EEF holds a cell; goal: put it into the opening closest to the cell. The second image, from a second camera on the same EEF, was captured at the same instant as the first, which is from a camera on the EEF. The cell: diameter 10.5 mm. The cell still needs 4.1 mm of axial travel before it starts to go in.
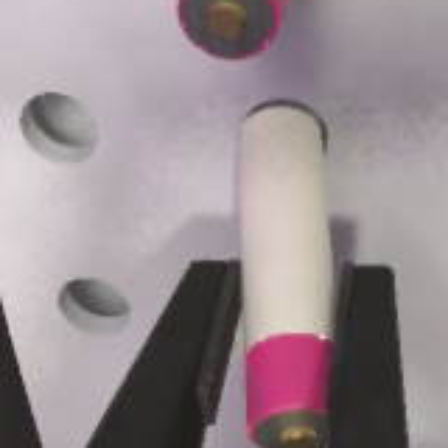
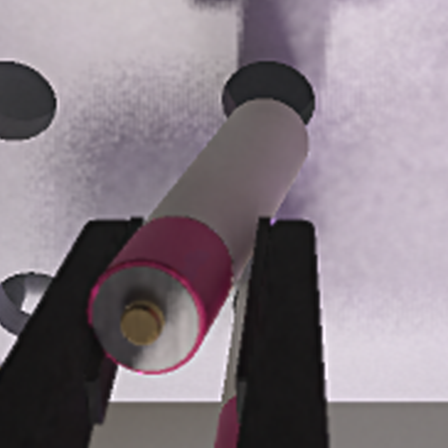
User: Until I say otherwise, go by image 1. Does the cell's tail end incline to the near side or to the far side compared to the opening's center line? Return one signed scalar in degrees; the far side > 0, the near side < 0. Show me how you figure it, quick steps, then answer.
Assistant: If it were straight, the cell would be seen about 33° from end-on
It's seen about 45° from end-on
Its tail end leans 45 - 33 = 12° to the far side, so its tip points to the near side
=> 12
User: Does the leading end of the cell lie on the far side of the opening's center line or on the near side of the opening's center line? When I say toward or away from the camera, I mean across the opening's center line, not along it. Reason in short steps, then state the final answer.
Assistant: Image 1: tip at [279, 134], opening at [285, 135]
Image 2: tip at [266, 139], opening at [268, 101]
Let g be the gap along the axis, d the offset away from image 1's camera, and s the offset to the right in image 1
s ≈ -0.8 mm
In image 1 it looks 0.0 mm out along the axis: 0.54 g + 0.84 d = 0.0
In image 2 it looks 4.5 mm out along the axis: 0.55 g - 0.83 d - 0.09 s = 4.5
Solving: g = 4.1 mm, d = -2.6 mm
=> Near side
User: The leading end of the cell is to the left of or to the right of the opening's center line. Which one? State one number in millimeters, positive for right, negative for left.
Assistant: -0.8
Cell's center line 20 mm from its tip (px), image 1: [286, 256]
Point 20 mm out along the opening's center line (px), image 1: [264, 223]
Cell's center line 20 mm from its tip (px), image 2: [221, 206]
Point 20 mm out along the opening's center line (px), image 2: [252, 204]
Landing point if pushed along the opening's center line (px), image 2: [269, 120]
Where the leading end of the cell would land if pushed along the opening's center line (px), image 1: [283, 117]
